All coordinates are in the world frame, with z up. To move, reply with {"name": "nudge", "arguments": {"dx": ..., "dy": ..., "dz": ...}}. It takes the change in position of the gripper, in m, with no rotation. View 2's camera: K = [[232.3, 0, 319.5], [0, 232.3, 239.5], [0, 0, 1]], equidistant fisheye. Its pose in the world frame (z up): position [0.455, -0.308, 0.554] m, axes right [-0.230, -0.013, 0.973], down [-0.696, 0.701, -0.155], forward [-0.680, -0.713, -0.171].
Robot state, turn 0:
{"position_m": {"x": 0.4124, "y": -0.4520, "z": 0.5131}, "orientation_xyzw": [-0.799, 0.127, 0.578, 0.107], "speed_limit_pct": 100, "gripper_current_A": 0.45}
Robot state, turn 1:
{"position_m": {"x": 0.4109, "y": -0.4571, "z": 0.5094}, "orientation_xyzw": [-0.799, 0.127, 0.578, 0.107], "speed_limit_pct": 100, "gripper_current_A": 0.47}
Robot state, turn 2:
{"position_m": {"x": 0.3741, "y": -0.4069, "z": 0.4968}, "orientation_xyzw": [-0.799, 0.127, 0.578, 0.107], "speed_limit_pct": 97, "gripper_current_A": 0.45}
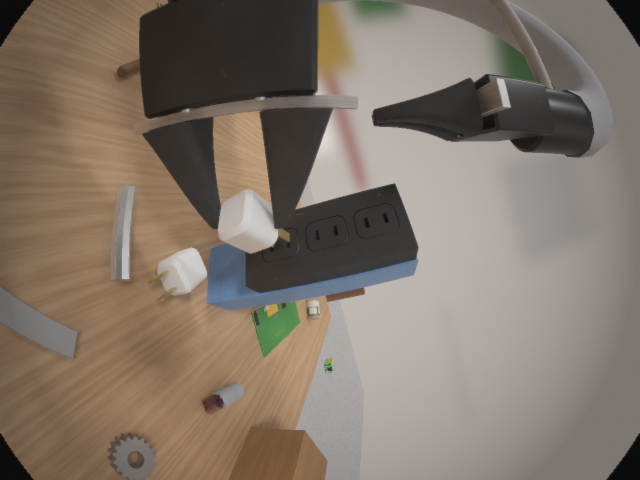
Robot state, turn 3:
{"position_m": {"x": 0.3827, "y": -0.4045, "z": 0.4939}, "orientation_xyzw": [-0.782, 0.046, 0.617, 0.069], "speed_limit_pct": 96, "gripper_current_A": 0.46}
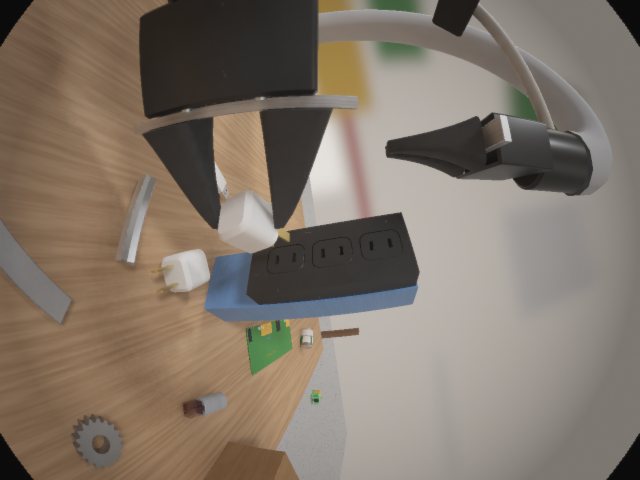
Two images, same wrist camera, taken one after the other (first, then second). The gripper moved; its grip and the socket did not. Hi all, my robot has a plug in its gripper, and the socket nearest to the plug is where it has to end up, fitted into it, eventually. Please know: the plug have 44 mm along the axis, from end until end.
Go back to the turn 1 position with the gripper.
{"name": "nudge", "arguments": {"dx": 0.0282, "dy": -0.0526, "dz": 0.0155}}
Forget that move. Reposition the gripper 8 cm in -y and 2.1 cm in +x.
{"name": "nudge", "arguments": {"dx": 0.0210, "dy": -0.0800, "dz": 0.0000}}
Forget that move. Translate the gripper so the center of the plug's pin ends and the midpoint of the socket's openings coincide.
{"name": "nudge", "arguments": {"dx": -0.0167, "dy": 0.0009, "dz": -0.0027}}
